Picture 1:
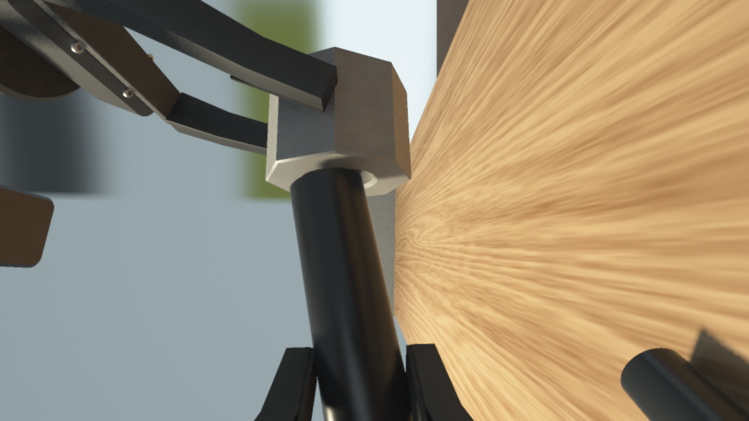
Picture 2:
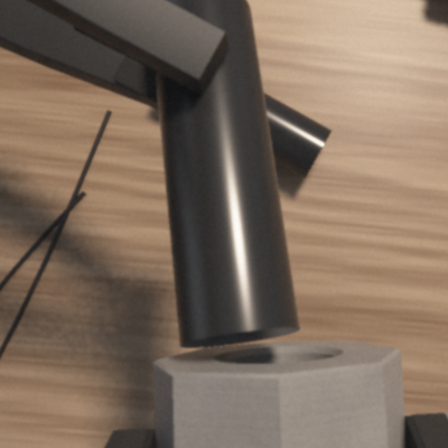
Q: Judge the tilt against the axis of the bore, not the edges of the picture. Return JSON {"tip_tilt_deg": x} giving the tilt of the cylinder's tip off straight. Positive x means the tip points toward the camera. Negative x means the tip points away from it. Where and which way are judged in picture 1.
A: {"tip_tilt_deg": -6}
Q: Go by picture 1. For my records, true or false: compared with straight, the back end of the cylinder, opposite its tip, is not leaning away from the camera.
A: True
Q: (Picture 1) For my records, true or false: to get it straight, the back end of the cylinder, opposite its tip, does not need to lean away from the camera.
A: False
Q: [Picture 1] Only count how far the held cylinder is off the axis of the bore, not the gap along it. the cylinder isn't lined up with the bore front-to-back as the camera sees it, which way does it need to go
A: back, away from the camera
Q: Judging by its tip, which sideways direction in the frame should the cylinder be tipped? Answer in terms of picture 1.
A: Right
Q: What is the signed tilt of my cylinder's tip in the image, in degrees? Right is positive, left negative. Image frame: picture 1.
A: -10°
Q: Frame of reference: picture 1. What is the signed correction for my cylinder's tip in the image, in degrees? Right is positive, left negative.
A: 10°
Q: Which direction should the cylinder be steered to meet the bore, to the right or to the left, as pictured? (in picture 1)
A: It should be steered to the right.
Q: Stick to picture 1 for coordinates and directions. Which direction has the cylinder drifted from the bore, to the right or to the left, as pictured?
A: It has drifted to the left.
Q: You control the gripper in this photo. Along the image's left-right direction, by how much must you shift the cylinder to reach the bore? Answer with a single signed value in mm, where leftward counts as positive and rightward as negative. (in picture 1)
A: -5.2 mm
